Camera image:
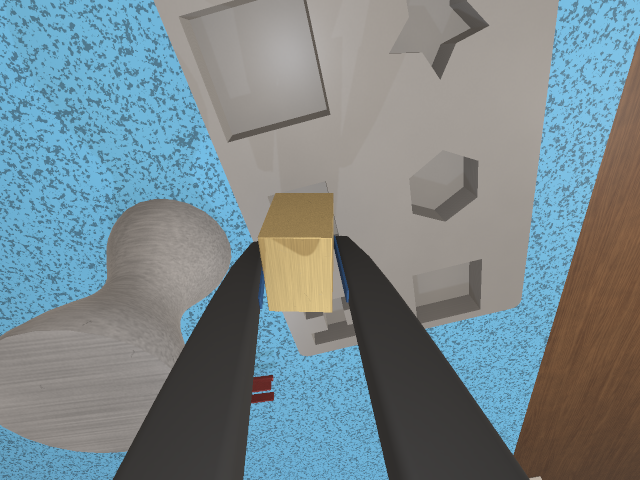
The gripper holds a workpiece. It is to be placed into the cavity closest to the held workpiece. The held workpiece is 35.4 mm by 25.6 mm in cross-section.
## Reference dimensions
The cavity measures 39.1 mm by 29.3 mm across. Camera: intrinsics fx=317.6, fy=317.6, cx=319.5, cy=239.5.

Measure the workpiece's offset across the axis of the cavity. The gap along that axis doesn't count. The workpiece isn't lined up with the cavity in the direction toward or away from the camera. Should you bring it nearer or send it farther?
Farther
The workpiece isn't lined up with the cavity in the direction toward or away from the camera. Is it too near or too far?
Too near
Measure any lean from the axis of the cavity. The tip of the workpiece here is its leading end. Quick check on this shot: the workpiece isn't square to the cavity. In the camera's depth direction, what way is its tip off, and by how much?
Toward the camera, 2°
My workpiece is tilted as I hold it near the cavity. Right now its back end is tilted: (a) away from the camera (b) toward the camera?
a
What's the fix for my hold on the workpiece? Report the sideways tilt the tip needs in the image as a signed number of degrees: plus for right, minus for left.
-8°
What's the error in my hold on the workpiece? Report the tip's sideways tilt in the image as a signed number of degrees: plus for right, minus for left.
8°
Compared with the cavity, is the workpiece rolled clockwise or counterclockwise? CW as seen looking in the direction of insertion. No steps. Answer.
Clockwise
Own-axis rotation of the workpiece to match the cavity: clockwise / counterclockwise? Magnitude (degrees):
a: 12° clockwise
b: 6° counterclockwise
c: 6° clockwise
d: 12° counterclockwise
d
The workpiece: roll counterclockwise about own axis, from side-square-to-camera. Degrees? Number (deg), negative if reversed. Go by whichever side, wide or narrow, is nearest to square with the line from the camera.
11
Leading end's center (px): [306, 227]
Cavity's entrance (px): [306, 223]
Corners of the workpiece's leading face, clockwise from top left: [275, 192], [333, 192], [333, 258], [282, 257]
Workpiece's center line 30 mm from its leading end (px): [299, 266]
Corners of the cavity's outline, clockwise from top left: [267, 196], [325, 181], [341, 247], [290, 260]
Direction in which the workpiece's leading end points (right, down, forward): [0.05, -0.54, 0.84]
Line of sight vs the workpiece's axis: 31°
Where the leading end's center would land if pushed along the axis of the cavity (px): [304, 214]
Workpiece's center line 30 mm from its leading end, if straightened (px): [310, 263]
